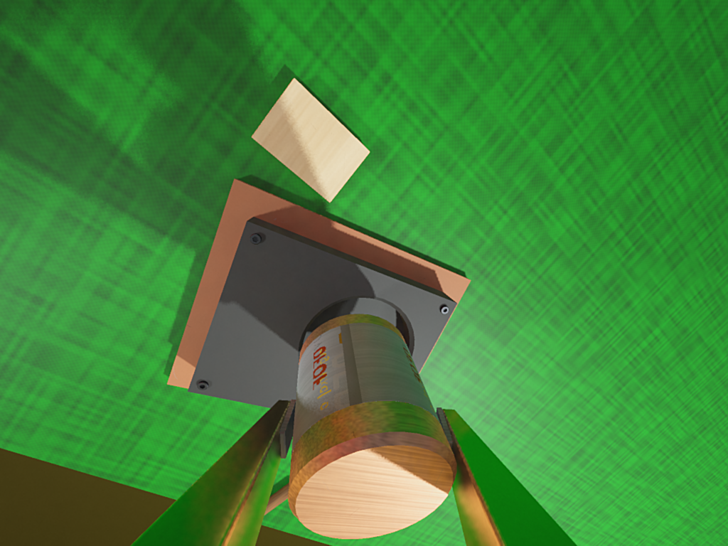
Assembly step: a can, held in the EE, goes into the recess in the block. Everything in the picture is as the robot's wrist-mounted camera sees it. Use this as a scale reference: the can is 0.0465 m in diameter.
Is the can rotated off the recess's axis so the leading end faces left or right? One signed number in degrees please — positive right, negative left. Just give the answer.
4
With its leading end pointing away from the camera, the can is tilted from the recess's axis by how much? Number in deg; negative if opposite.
-7
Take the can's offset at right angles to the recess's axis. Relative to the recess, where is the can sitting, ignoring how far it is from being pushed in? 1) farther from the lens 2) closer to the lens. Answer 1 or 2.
2
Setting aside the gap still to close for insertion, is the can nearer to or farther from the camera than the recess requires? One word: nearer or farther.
nearer
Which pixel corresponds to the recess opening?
(358, 350)
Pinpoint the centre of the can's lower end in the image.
(353, 355)
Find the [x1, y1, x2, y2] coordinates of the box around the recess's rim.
[302, 299, 410, 395]
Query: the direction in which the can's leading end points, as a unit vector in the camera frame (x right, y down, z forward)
[-0.15, -0.43, 0.89]
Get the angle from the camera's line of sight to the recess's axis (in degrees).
35°
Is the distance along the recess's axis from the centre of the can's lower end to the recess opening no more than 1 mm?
No
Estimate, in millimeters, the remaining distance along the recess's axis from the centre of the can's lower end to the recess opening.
15.2 mm
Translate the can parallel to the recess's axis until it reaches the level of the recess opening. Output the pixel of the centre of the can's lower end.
(348, 337)
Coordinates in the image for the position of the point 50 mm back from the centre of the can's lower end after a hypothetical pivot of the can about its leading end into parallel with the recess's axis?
(382, 461)
